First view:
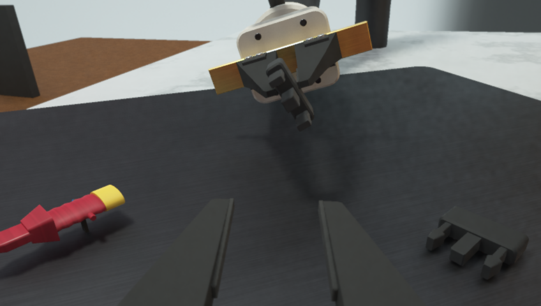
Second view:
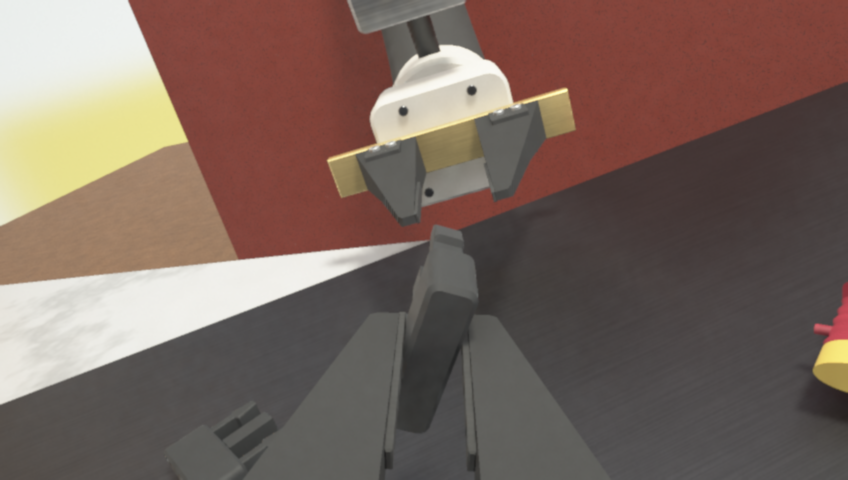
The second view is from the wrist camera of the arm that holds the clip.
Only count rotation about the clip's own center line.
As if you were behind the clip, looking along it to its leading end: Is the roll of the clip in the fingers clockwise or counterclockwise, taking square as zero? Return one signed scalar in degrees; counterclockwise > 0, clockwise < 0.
-16

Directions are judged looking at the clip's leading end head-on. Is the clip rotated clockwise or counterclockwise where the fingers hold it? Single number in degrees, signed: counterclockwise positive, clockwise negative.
+16

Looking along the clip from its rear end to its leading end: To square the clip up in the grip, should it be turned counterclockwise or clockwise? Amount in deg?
16° counterclockwise

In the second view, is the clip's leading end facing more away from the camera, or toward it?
Away

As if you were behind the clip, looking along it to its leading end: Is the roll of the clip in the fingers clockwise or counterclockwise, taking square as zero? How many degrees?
16° clockwise
